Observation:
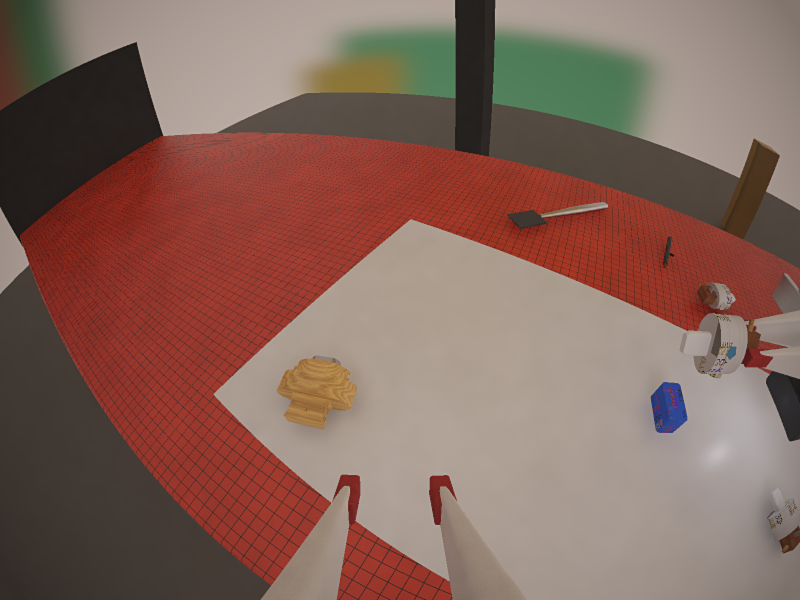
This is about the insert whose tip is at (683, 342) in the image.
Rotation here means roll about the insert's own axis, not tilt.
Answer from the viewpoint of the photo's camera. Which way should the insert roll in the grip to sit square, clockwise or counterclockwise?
Clockwise
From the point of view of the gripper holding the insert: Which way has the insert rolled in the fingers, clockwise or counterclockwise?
Clockwise
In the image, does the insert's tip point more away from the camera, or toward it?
Toward
